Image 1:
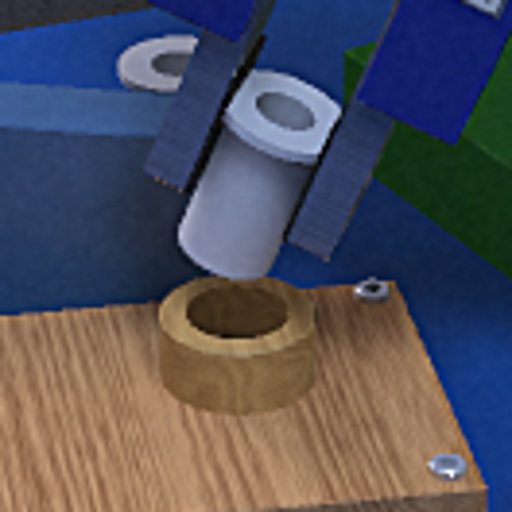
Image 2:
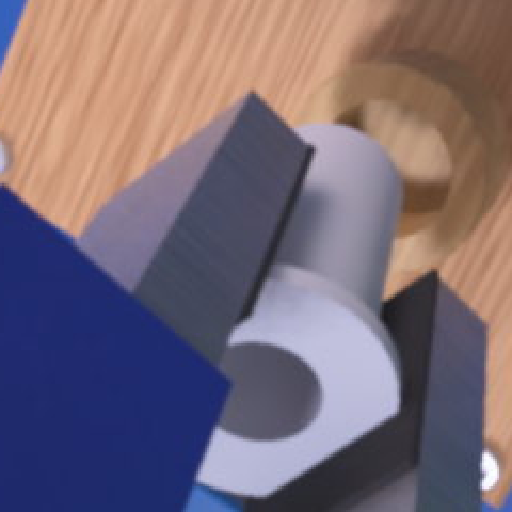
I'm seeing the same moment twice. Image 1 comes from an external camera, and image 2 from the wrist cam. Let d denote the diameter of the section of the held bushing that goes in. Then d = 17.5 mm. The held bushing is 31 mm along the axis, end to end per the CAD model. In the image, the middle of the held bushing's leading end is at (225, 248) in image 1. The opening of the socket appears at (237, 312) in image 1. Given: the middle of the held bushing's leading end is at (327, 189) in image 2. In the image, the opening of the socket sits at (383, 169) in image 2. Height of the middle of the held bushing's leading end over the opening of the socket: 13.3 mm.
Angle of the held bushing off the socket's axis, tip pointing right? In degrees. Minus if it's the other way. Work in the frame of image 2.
-13

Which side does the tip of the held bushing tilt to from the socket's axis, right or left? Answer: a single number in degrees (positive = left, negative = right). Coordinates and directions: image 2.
13

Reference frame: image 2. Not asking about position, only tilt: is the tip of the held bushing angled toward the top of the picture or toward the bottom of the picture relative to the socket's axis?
up

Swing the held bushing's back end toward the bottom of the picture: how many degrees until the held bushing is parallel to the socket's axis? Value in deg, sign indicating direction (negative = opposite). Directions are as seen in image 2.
-16

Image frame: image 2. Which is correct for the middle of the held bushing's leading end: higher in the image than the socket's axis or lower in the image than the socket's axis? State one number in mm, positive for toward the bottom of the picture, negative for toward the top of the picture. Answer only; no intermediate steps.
-1

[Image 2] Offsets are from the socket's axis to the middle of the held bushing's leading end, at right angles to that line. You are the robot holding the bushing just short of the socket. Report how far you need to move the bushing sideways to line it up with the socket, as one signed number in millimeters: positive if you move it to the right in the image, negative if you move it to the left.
+2 mm

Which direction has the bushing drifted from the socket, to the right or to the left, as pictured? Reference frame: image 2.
It has drifted to the left.

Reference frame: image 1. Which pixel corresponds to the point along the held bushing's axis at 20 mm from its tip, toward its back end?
(263, 160)

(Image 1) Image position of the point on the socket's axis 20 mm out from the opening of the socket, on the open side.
(236, 215)

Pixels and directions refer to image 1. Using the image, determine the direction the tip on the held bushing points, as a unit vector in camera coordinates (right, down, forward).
[-0.27, 0.80, 0.54]

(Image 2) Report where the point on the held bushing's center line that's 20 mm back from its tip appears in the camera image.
(288, 305)

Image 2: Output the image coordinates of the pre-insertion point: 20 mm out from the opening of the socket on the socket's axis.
(316, 219)

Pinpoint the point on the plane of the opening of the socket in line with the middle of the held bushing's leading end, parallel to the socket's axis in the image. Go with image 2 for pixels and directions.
(371, 159)

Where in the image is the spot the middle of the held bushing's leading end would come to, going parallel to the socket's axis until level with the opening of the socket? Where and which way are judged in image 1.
(225, 312)

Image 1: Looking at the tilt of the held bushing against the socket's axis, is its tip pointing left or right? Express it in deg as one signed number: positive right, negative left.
-20
